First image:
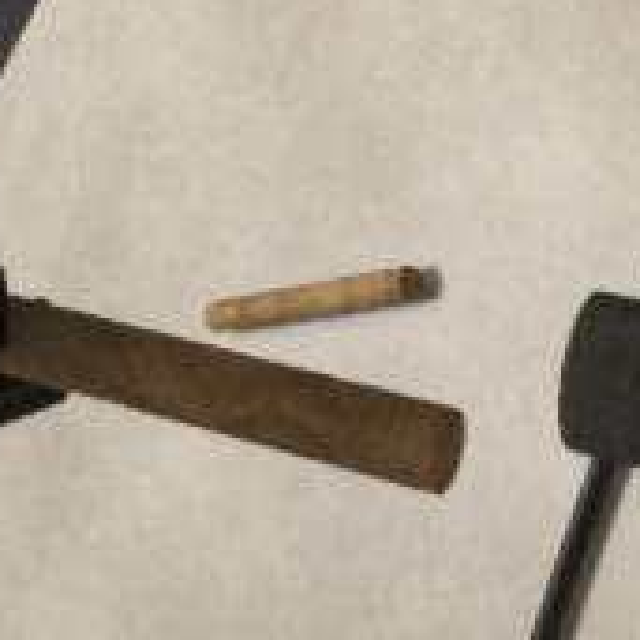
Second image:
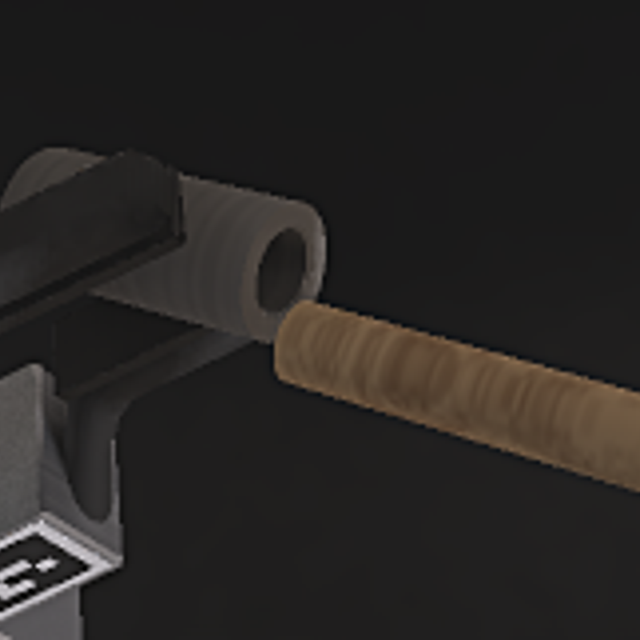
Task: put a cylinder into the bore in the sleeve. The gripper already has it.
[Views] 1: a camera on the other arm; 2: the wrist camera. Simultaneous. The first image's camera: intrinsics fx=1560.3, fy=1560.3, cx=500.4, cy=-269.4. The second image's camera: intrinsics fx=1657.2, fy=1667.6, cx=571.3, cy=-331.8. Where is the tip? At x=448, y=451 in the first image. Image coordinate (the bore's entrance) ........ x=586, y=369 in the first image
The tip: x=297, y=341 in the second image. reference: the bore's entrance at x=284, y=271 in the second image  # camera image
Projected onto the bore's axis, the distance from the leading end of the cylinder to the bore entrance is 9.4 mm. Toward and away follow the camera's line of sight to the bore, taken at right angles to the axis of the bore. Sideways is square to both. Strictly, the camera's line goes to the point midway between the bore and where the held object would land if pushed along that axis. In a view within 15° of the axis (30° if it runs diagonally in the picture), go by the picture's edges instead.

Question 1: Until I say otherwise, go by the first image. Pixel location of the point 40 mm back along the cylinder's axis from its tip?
x=73, y=350

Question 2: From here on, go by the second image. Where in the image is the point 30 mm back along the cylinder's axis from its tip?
x=583, y=425

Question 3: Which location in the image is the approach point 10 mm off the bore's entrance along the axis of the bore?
x=366, y=292

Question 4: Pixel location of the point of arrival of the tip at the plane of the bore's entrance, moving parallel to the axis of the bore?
x=219, y=319

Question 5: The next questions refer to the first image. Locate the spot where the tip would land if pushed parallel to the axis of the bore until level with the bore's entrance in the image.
x=549, y=478

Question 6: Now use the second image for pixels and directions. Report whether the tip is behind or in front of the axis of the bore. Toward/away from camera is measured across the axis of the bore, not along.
in front

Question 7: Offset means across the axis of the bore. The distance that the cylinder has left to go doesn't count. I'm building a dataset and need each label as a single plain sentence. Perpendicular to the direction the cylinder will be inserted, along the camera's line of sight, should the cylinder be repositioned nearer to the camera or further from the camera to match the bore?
It should be repositioned further from the camera.

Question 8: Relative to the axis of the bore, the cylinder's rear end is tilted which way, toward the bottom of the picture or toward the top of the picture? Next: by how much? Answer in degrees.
down, 0.6°
